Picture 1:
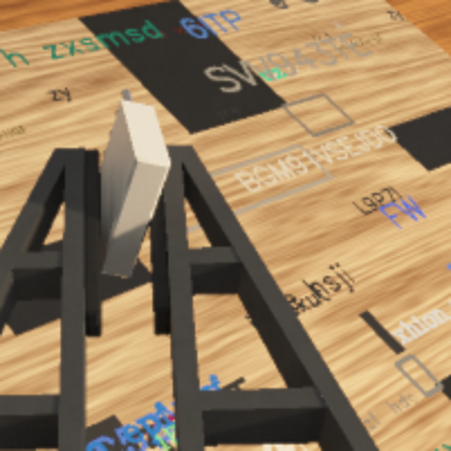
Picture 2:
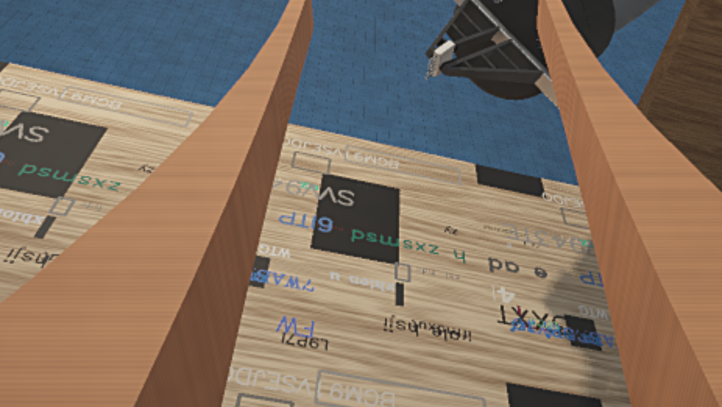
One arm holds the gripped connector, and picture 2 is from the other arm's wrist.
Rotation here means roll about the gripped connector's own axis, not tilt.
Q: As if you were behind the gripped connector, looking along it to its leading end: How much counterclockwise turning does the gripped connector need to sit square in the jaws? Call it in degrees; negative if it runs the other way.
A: 17.7
